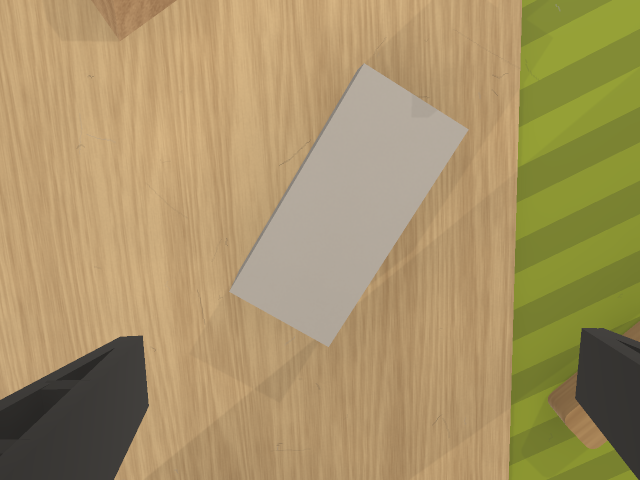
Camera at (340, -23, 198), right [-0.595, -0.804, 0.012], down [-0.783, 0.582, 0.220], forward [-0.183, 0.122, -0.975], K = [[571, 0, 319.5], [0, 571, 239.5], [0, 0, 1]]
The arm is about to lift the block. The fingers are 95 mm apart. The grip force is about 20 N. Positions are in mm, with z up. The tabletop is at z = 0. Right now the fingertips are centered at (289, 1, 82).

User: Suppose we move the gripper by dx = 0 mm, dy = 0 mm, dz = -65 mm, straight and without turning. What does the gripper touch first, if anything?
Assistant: Nothing

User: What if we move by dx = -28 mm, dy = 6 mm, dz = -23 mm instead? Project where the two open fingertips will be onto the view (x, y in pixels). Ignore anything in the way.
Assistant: (220, 425) and (573, 419)

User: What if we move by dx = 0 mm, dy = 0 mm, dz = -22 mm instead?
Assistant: (170, 333) and (540, 327)

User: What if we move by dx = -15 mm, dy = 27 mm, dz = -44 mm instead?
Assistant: (149, 392) and (460, 386)
